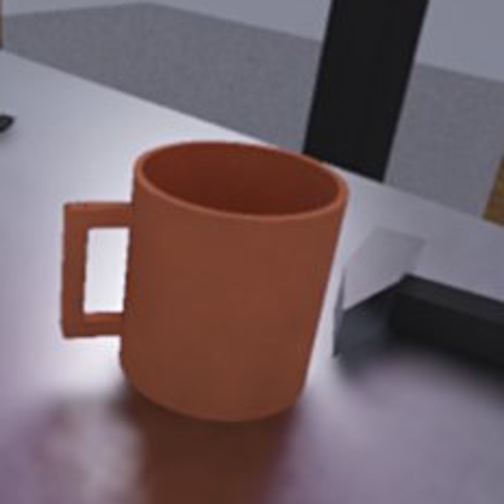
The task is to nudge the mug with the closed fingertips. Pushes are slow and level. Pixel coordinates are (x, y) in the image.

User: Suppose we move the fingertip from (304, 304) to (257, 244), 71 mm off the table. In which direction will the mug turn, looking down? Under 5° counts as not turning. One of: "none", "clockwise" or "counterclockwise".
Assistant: counterclockwise

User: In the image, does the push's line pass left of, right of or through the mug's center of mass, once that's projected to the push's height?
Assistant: Right of it

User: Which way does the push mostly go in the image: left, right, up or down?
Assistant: up
